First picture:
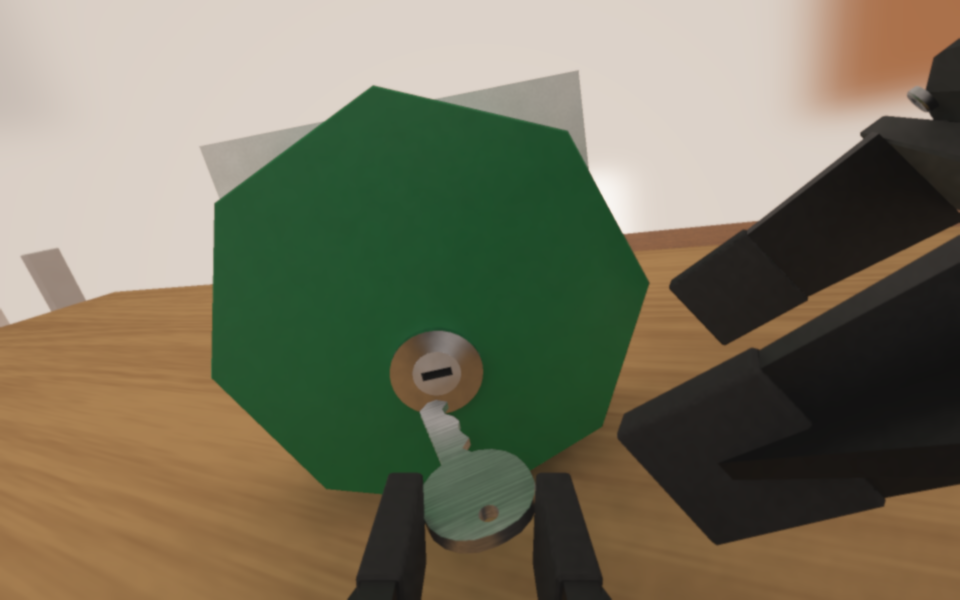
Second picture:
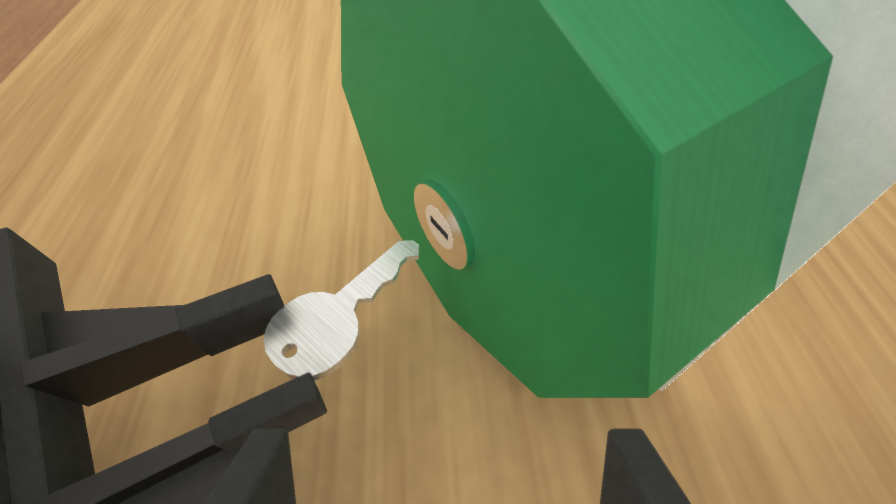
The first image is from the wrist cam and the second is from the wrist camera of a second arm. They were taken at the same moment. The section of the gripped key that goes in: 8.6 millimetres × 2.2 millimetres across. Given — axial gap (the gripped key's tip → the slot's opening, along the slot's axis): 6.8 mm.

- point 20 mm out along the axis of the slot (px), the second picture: (380, 258)
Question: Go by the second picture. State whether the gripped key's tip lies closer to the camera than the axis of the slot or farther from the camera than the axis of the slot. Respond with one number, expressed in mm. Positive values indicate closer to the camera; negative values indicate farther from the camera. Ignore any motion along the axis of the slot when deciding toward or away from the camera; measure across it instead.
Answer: -6.4
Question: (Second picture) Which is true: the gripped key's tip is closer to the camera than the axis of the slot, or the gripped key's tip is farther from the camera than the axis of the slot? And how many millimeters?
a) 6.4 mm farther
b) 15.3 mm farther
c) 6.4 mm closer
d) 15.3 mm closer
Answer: a
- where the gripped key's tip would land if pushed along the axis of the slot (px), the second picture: (434, 234)
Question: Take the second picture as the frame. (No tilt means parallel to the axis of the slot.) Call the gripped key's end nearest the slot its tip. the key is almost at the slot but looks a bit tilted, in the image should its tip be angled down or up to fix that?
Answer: its tip should be angled down.
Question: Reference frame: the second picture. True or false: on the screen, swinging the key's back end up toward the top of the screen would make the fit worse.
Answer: False
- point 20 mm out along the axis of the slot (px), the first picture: (436, 410)
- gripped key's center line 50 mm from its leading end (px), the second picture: (280, 362)
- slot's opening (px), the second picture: (439, 227)
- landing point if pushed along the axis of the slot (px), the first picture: (432, 392)
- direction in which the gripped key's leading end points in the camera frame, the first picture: [-0.34, -0.25, 0.91]
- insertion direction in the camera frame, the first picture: [-0.09, -0.31, 0.95]
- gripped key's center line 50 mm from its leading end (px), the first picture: (496, 532)
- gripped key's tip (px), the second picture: (415, 244)
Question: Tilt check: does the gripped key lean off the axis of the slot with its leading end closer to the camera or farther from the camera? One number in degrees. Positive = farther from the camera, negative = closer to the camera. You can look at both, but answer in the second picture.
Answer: 8
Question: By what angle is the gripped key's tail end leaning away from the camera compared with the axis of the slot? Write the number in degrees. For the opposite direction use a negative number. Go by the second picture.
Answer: -8
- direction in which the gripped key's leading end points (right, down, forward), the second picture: [0.65, -0.61, 0.46]
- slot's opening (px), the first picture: (436, 374)
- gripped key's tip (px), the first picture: (432, 404)
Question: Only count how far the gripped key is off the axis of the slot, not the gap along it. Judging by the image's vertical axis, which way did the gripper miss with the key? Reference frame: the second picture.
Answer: Down
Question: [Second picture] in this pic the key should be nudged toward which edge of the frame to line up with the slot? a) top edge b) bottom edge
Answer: a
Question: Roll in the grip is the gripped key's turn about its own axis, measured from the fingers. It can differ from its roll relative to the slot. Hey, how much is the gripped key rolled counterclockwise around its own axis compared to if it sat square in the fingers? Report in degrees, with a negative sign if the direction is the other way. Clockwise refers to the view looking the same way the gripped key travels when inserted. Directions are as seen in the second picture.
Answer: 12
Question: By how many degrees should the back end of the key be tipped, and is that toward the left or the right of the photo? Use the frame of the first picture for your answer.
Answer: 14°, toward the left.
